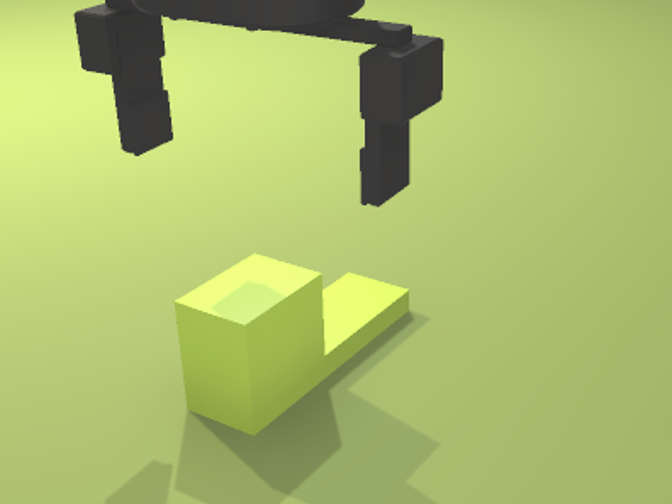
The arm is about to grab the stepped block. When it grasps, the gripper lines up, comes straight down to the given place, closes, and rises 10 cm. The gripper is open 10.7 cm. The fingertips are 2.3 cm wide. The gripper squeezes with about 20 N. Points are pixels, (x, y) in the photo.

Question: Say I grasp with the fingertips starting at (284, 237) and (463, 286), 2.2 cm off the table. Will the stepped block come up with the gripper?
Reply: No
